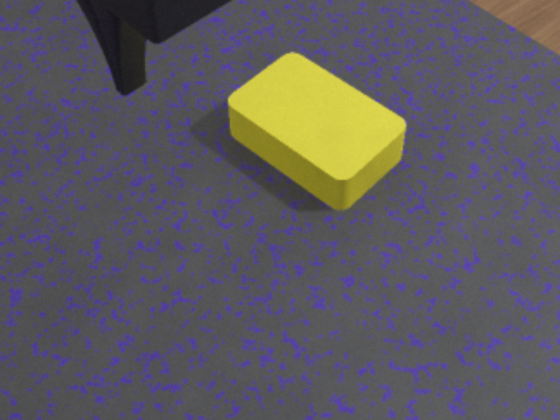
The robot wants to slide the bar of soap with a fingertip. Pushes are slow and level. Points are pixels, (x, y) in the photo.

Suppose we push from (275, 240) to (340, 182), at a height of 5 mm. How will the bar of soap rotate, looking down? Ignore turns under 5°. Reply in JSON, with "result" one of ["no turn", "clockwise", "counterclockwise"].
{"result": "counterclockwise"}
